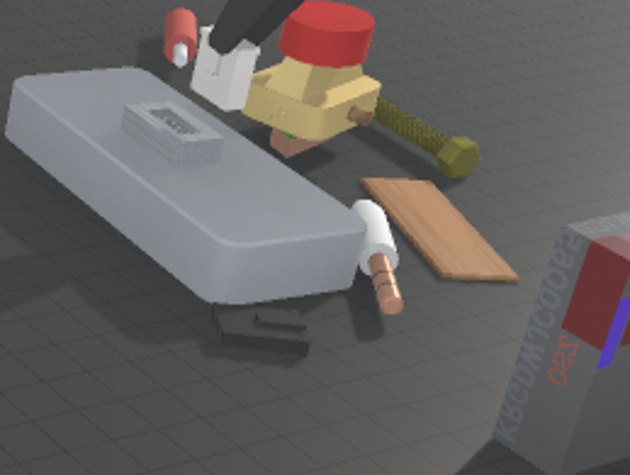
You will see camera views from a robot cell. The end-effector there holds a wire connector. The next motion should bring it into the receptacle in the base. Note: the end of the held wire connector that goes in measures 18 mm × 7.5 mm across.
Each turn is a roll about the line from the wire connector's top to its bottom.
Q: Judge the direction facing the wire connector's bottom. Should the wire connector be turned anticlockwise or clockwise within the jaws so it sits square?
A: Clockwise
